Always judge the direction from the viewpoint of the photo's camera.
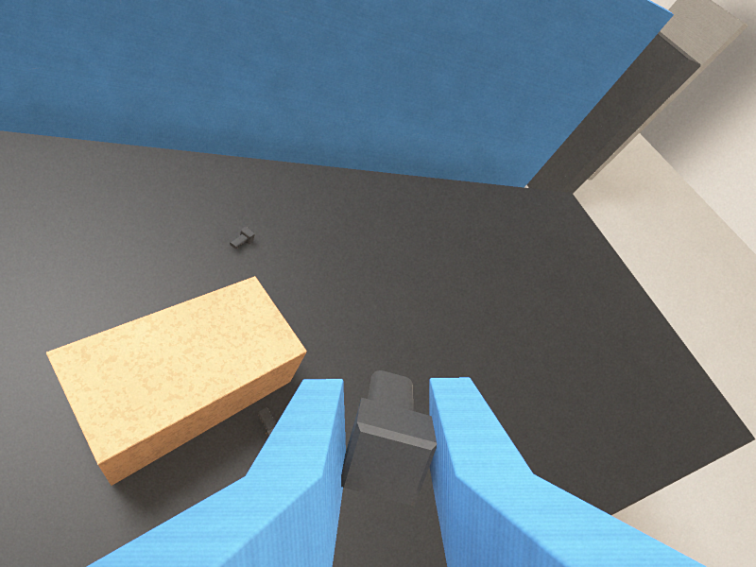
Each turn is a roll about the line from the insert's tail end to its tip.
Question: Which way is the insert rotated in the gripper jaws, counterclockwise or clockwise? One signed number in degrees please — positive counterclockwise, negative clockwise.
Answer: -16
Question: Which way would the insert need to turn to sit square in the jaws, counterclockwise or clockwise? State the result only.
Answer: Counterclockwise
